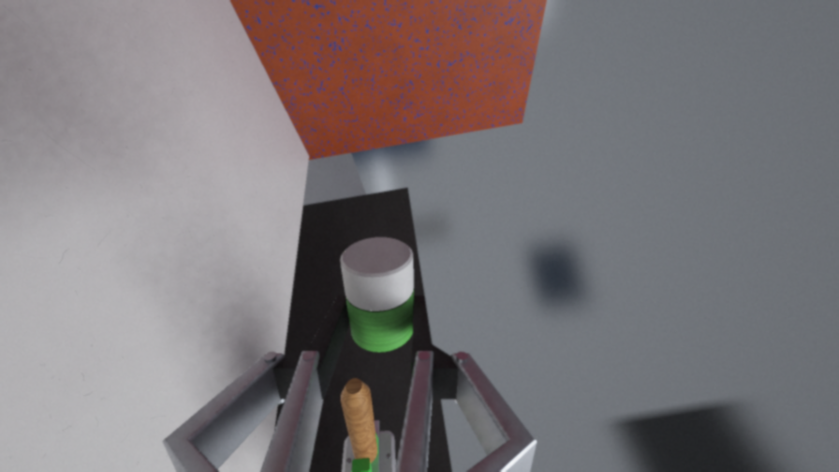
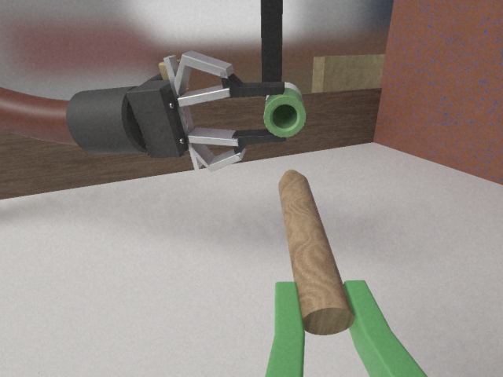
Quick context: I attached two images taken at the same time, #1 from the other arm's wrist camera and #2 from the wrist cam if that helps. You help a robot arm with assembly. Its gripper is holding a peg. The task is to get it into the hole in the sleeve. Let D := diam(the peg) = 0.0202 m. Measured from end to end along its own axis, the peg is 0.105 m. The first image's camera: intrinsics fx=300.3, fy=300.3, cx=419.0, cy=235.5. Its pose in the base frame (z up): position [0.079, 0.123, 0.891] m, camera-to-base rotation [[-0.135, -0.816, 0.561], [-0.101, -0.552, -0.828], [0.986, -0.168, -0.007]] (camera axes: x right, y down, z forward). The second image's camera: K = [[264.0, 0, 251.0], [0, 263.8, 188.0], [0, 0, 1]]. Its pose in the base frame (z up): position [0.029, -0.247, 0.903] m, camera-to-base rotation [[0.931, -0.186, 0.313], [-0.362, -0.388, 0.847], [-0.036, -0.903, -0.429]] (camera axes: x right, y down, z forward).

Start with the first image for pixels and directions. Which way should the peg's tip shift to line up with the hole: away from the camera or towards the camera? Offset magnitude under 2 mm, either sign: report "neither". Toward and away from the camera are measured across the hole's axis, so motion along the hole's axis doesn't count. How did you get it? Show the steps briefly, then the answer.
The first image: tip at (353, 386), hole at (382, 326)
The second image: tip at (290, 175), hole at (284, 117)
Let g be the gap along the axis, d the offset away from the first image's camera, and s the offset to the right in the first image
s ≈ -21.7 mm
In the first image it looks 35.5 mm out along the axis: 0.7 g - 0.71 d - 0.06 s = 35.5
In the second image it looks 2.0 mm across the axis (right is positive): 0.97 d + 0.25 s = 2.0
Solving: g = 56.6 mm, d = 7.7 mm
Answer: Towards
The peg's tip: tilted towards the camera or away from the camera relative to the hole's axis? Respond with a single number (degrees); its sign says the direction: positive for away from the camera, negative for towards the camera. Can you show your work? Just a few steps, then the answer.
Tip at (353, 386)
50 mm back along its center line: (360, 421)
If it were straight, that would be at (361, 428)
The difference has a component of 6.6 px away from the camera
At about 1.33 px/mm, that's 6.6 / 1.33 = 5.0 mm
Its tail end leans asin(5.0 / 50) = 6° that way, so its tip points towards the camera
Answer: -6
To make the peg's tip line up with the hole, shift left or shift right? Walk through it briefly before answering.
Tip at (353, 386), hole at (382, 326)
Gap along the axis ≈ 56.4 mm
Pushed straight in, it lands at (343, 324)
Its miss has a component of 38.7 px left
Scale that way ≈ 1.78 px/mm
Offset = 38.7 / 1.78 = 21.7 mm
Answer: Right
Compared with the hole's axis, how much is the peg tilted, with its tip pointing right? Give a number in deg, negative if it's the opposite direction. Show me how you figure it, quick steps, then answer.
Tip at (353, 386)
50 mm back along its center line: (360, 421)
If it were straight, that would be at (361, 428)
The difference has a component of 0.1 px left
At about 1.38 px/mm, that's 0.1 / 1.38 = 0.1 mm
Its tail end leans asin(0.1 / 50) = 0° that way
Answer: 0
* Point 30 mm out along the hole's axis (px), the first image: (385, 362)
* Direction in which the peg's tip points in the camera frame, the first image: [0.03, -0.82, -0.57]
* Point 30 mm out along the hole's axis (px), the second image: (285, 131)
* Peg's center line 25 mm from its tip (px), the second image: (296, 197)
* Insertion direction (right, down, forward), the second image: [0.09, -0.56, 0.82]
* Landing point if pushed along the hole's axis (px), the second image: (288, 142)
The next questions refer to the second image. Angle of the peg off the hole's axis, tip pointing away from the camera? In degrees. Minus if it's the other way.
-2
